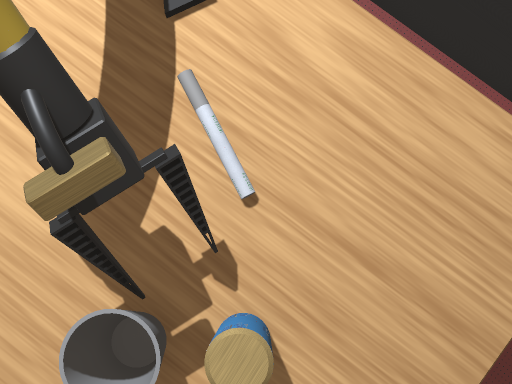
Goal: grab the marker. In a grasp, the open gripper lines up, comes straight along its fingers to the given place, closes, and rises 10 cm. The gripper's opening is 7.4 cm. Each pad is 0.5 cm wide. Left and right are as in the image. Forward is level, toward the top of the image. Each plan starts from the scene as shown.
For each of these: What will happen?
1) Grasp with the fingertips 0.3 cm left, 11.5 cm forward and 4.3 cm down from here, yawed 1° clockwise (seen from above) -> A finger hits the marker on the way in.
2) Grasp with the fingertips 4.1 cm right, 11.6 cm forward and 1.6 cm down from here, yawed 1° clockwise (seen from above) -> The fingers miss it, and close on air.
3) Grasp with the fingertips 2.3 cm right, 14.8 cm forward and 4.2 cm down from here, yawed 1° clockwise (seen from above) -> It's held firmly, and lifts cleanly.
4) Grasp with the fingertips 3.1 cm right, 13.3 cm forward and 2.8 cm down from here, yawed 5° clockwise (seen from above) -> The fingers miss it, and close on air.
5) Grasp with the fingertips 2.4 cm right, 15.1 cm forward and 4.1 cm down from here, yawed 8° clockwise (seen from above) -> It's held firmly, and lifts cleanly.
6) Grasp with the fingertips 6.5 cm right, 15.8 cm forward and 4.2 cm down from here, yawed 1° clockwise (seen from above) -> A finger hits the marker on the way in.
